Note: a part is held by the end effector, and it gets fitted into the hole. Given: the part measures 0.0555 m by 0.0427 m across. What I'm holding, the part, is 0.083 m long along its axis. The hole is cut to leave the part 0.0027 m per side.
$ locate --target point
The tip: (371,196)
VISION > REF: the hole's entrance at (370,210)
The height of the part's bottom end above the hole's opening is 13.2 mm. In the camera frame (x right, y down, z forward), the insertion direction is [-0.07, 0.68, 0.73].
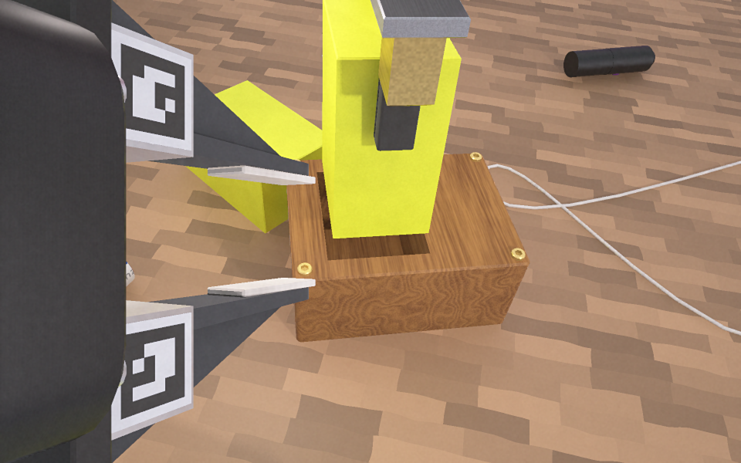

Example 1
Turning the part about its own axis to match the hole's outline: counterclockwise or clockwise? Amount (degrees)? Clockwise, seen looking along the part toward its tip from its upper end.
0°
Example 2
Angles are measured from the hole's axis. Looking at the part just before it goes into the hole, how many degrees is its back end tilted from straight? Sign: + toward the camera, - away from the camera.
-4°
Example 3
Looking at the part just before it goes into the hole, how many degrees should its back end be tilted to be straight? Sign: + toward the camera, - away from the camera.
+4°
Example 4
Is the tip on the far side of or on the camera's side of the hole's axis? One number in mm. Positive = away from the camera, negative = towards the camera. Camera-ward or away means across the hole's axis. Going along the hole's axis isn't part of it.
-3.9
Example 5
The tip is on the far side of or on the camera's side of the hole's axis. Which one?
Camera's side
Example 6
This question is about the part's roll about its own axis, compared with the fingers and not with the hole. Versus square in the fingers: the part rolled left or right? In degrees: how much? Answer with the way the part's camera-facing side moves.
0°
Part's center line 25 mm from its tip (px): (375,153)
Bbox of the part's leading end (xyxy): [323, 161, 426, 238]
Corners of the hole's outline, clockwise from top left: (316,172), (405,168), (430,253), (327,260)
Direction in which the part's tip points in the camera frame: [-0.06, 0.73, 0.69]
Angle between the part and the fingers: 4°
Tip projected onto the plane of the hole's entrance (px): (369,215)
